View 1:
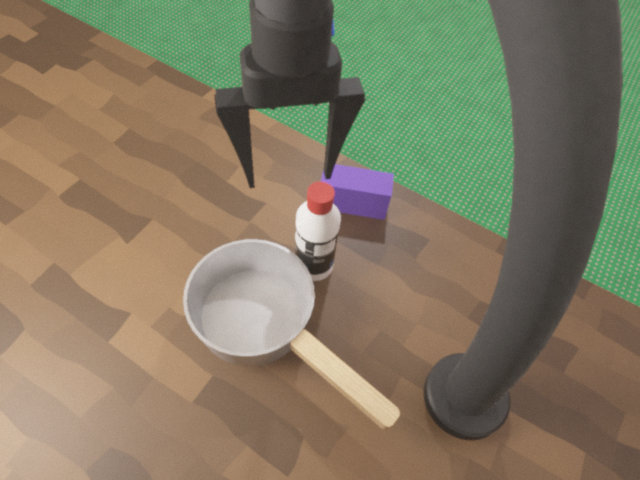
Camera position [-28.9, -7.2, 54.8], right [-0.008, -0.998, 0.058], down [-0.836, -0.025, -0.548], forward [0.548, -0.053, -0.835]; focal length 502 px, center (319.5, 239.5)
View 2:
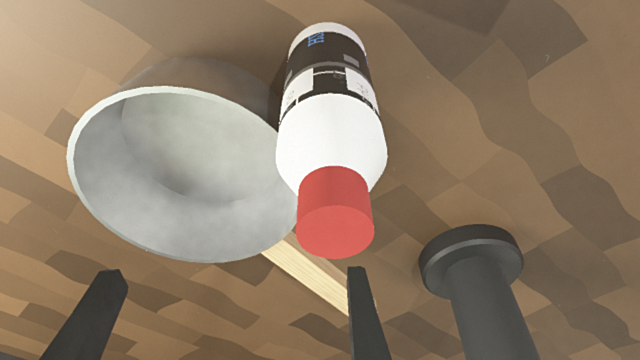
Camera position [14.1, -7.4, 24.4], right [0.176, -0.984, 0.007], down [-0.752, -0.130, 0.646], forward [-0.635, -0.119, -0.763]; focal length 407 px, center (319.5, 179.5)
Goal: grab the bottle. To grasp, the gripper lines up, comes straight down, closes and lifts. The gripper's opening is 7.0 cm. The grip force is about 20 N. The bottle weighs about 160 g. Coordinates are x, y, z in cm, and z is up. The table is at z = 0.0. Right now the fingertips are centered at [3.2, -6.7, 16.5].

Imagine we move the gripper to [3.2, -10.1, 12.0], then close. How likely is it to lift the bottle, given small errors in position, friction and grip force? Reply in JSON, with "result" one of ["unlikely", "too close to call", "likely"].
{"result": "likely"}

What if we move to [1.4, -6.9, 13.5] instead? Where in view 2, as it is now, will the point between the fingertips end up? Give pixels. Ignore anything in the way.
[248, 241]

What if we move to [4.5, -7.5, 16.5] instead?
[263, 252]

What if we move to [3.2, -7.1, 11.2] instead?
[262, 171]

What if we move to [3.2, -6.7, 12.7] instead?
[250, 194]

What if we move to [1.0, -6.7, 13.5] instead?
[244, 247]

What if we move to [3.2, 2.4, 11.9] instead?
[7, 148]

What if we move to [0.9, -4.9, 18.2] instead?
[165, 358]

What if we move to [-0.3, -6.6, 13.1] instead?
[239, 259]
